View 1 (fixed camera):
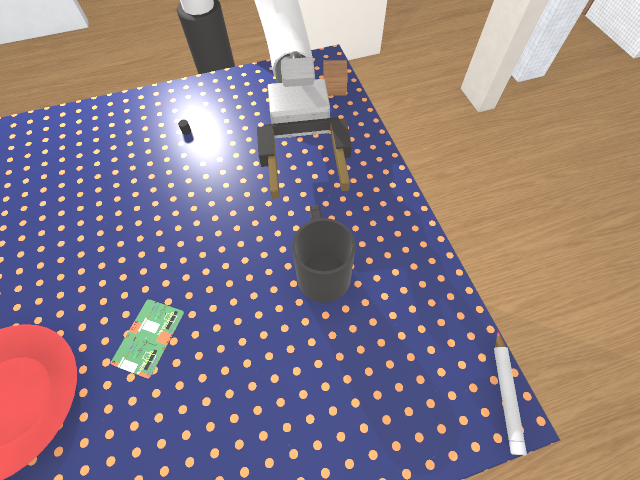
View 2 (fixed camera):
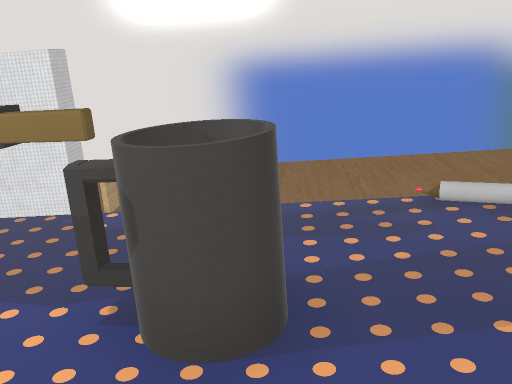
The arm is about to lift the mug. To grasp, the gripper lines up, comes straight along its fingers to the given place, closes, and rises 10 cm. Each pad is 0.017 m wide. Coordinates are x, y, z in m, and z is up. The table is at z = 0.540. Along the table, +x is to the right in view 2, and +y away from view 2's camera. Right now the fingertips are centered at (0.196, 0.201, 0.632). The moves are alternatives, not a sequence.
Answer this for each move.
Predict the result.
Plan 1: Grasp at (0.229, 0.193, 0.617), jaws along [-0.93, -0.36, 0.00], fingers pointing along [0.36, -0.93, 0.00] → A finger hits the mug on the way in.
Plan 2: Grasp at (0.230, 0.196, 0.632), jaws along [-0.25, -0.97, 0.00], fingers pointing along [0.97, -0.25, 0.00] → The fingers miss it, and close on air.
